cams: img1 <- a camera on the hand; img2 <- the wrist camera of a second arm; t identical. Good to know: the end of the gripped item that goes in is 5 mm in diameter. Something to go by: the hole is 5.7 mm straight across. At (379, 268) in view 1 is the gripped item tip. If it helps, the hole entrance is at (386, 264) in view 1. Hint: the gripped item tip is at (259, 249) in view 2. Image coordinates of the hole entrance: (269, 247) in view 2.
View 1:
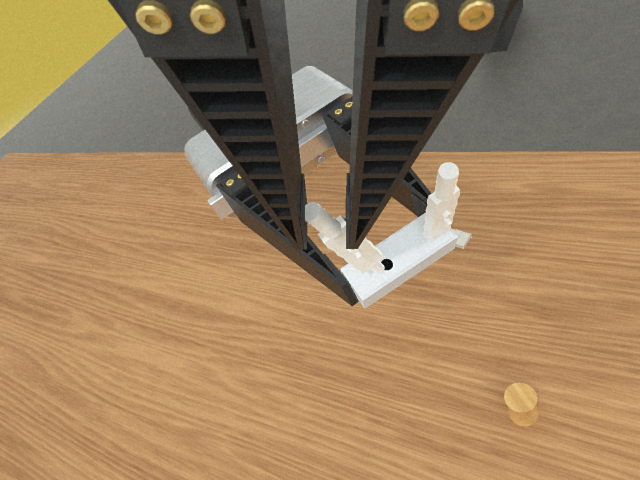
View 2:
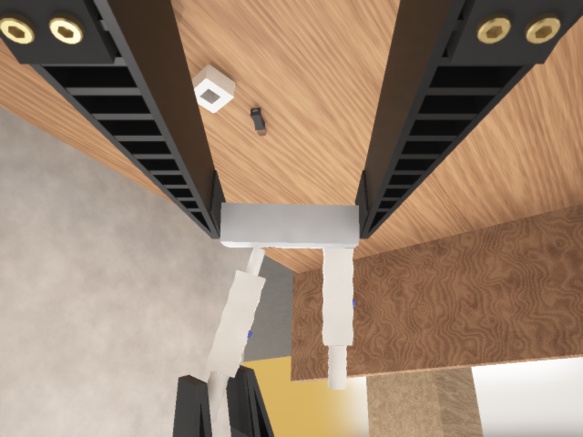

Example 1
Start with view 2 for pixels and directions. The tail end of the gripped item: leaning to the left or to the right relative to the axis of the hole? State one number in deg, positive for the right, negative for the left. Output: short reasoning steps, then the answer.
Tip at (259, 249)
50 mm back along its center line: (218, 377)
If it were straight, that would be at (256, 378)
The difference has a component of 36.4 px to the left
At about 2.68 px/mm, that's 36.4 / 2.68 = 13.6 mm
Its tail end leans asin(13.6 / 50) = 16° that way, so its tip points to the right
So: -16
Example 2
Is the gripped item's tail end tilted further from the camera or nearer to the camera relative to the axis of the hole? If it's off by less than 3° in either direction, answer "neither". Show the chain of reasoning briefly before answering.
If it were straight, the gripped item would be seen about 88° from end-on
It's seen about 79° from end-on
Its tail end leans 88 - 79 = 9° nearer to the camera, so its tip points further from the camera
So: Nearer
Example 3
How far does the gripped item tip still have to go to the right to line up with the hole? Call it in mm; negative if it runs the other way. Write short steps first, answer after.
Tip at (259, 249), hole at (269, 247)
Gap along the axis ≈ 0.8 mm
Pushed straight in, it lands at (259, 247)
Its miss has a component of 10.0 px to the left
Scale that way ≈ 2.52 px/mm
Offset = 10.0 / 2.52 = 4.0 mm
So: +4.0
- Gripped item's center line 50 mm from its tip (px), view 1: (330, 227)
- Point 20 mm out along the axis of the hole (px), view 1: (385, 248)
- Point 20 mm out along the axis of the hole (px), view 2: (268, 298)
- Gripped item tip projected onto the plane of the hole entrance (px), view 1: (379, 269)
